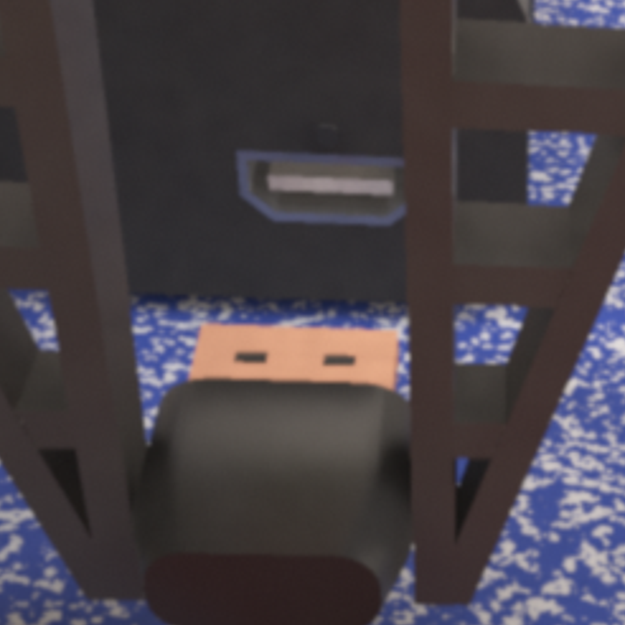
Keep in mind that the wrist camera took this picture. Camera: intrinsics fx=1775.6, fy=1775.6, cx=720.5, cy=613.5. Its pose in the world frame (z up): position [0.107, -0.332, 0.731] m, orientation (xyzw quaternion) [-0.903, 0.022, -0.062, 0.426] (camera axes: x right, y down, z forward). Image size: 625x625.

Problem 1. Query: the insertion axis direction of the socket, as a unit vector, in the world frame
[0.00, 1.00, 0.00]

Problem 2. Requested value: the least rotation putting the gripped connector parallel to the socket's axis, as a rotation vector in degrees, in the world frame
[-3, 0, 0]

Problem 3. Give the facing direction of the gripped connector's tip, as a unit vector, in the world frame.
[0.01, 1.00, 0.05]

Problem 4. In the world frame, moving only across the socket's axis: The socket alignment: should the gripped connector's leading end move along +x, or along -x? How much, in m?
-x, 0.001 m

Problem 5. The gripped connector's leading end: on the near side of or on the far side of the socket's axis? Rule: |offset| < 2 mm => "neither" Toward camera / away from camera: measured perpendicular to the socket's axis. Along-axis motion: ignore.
Near side

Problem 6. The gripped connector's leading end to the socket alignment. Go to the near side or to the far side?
Far side

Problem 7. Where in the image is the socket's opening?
(330, 189)

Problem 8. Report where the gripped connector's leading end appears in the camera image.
(302, 351)

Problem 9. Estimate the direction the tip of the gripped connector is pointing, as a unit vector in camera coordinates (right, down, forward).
[-0.08, -0.68, 0.73]

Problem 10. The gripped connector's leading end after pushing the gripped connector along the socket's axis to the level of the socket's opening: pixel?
(340, 132)
